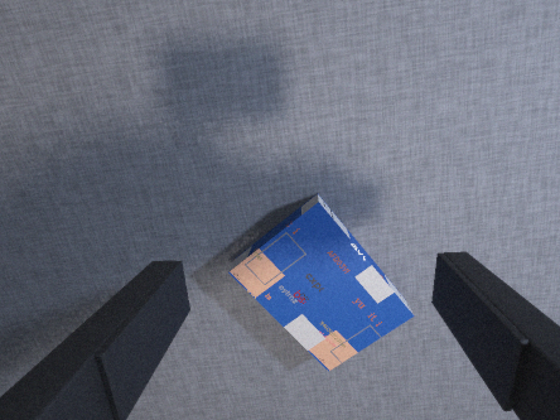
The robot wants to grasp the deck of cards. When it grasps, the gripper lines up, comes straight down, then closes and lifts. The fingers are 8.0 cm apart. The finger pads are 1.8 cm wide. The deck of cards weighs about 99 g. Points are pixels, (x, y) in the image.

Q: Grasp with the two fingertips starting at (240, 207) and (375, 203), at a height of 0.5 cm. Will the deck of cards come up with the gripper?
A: No.
